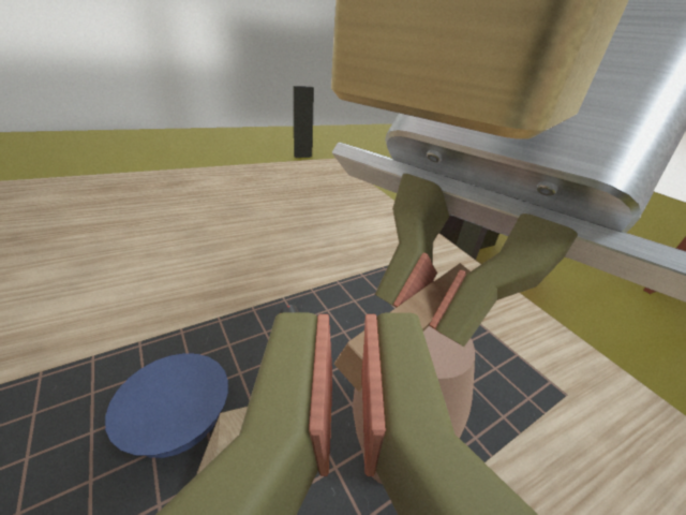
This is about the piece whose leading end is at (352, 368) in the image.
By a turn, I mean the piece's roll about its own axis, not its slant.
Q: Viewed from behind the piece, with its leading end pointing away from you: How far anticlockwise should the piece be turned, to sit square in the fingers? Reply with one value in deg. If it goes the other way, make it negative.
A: -16
